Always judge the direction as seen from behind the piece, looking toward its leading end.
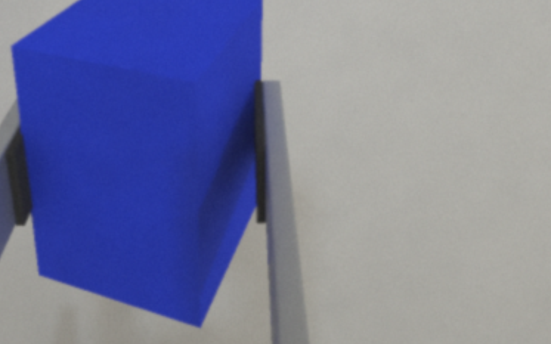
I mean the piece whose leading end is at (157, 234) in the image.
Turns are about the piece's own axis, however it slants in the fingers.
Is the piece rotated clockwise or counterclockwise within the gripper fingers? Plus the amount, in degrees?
clockwise, 19°
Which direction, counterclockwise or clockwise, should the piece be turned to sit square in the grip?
counterclockwise
